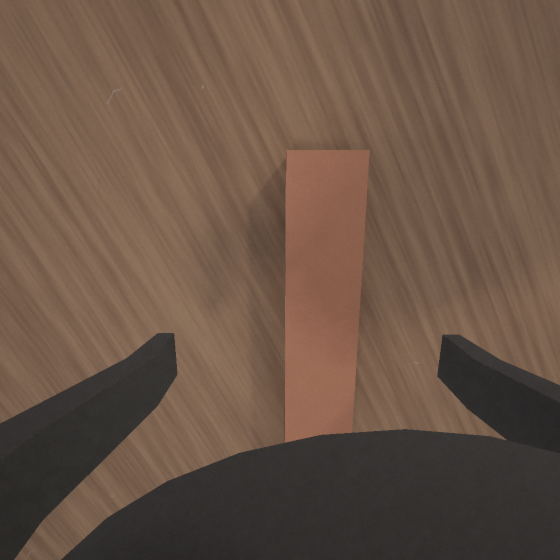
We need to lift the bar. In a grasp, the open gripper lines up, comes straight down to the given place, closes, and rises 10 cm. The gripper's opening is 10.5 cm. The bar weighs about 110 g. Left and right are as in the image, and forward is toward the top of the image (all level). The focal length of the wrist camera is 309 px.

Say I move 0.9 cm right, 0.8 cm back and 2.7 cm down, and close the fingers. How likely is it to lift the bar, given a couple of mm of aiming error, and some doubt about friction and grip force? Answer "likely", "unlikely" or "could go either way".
could go either way

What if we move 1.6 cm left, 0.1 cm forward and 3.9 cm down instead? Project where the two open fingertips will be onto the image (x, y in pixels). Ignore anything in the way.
(171, 318) and (372, 319)

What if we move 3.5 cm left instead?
(89, 354) and (352, 355)
